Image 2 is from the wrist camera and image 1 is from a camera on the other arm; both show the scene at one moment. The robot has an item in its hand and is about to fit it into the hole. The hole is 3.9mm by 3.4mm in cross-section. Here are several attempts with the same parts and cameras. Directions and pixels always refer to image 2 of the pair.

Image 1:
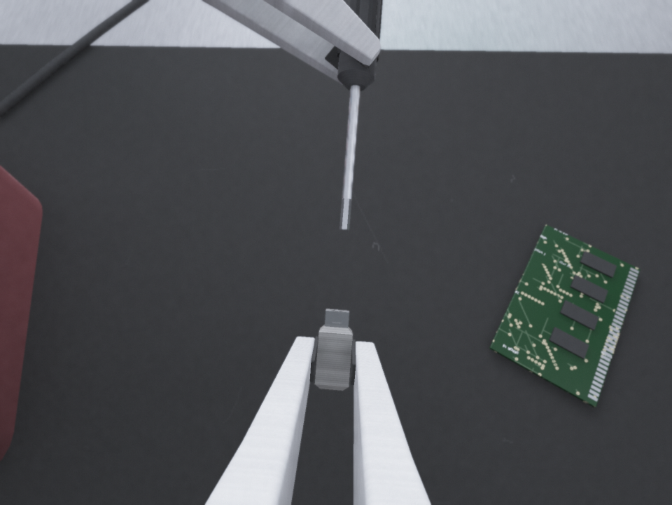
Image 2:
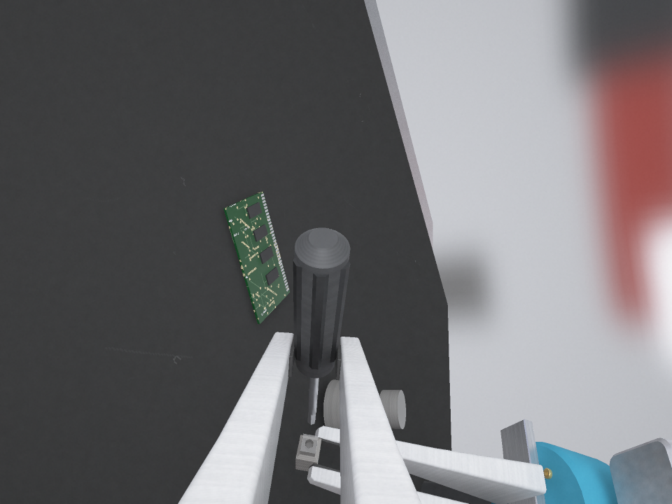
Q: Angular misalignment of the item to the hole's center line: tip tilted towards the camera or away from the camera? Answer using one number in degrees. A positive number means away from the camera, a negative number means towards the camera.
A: 0
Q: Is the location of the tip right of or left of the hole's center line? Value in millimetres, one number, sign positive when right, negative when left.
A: 0.2
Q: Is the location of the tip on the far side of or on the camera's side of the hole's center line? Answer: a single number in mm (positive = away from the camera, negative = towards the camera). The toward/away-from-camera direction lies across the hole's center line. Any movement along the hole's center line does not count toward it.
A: 0.1
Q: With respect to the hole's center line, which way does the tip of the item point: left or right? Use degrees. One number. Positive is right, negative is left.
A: 0

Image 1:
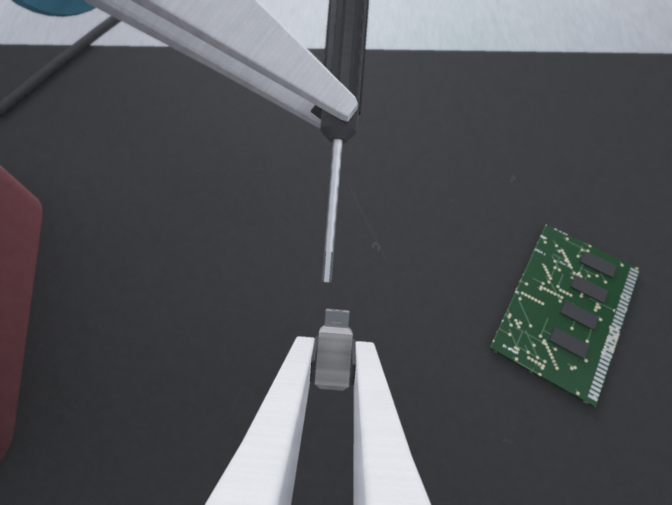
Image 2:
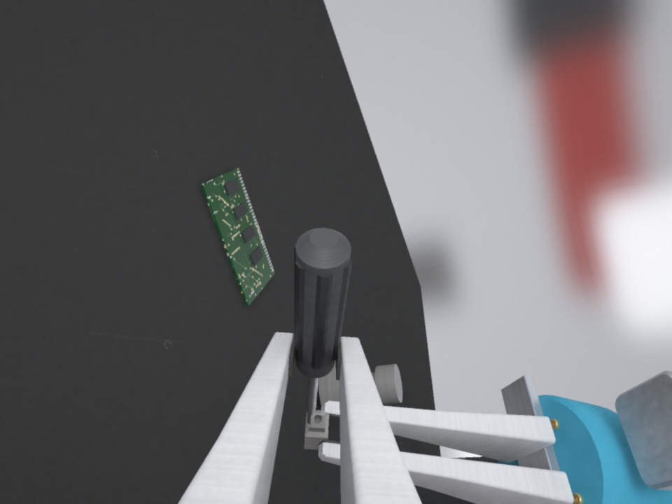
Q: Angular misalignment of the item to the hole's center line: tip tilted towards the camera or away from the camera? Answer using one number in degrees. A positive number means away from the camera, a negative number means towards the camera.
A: 0
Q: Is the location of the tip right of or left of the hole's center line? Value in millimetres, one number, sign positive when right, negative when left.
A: -2.8
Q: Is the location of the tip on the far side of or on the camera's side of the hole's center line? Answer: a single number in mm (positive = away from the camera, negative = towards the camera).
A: -4.4
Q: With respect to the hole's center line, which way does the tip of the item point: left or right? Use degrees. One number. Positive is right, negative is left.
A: 0
